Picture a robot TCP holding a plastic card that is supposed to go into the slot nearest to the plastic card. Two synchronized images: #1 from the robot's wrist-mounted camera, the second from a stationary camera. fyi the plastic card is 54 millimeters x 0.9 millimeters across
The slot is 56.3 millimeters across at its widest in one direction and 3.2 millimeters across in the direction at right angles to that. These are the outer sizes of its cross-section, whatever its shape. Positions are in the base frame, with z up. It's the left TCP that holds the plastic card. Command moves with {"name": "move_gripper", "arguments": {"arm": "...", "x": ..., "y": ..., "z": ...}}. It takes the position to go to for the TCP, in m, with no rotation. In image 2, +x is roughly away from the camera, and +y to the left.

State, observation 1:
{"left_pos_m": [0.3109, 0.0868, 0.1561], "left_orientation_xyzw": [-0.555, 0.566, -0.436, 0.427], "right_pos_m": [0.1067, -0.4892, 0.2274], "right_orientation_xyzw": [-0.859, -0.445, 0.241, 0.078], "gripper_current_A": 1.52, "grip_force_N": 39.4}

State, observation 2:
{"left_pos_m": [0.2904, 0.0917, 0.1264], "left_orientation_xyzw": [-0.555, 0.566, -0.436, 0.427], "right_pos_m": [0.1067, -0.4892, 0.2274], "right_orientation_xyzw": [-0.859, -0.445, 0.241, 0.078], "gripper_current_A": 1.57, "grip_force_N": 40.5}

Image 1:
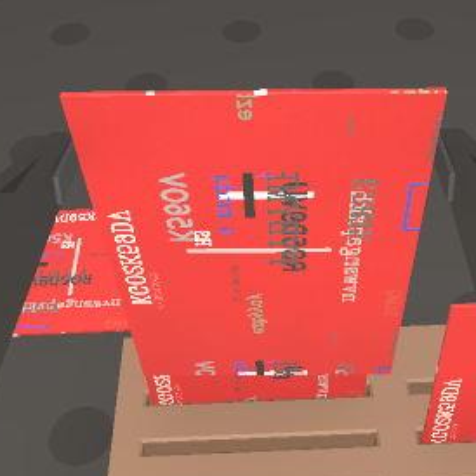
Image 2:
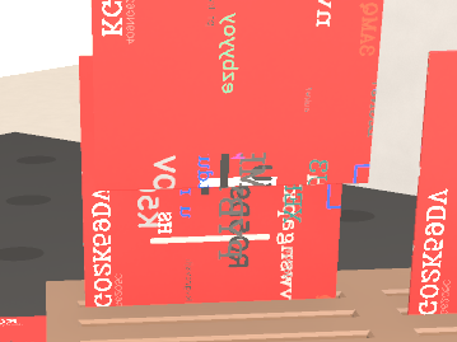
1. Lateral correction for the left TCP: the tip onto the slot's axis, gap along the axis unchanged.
{"name": "move_gripper", "arguments": {"arm": "left", "x": 0.2884, "y": 0.0941, "z": 0.1264}}
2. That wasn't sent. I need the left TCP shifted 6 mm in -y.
{"name": "move_gripper", "arguments": {"arm": "left", "x": 0.2904, "y": 0.0857, "z": 0.1264}}
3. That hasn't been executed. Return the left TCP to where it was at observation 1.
{"name": "move_gripper", "arguments": {"arm": "left", "x": 0.3109, "y": 0.0868, "z": 0.1561}}
